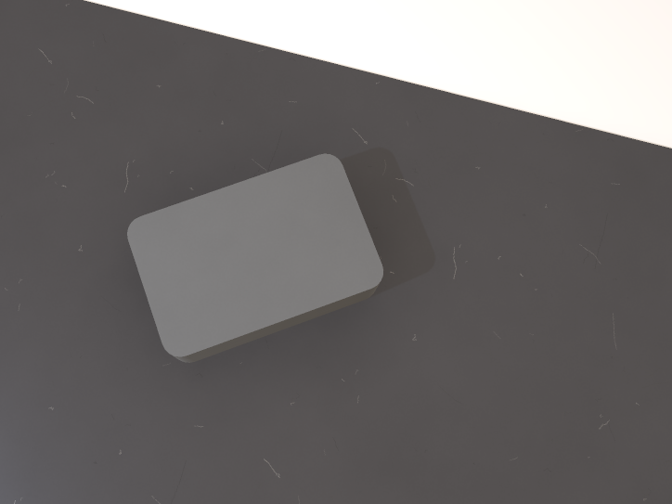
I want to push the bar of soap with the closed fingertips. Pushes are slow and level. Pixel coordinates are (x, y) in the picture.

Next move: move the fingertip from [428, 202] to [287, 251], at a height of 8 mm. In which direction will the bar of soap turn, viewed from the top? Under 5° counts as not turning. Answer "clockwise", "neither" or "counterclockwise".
neither

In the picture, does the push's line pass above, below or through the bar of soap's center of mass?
Through it

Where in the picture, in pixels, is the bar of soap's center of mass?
[256, 259]
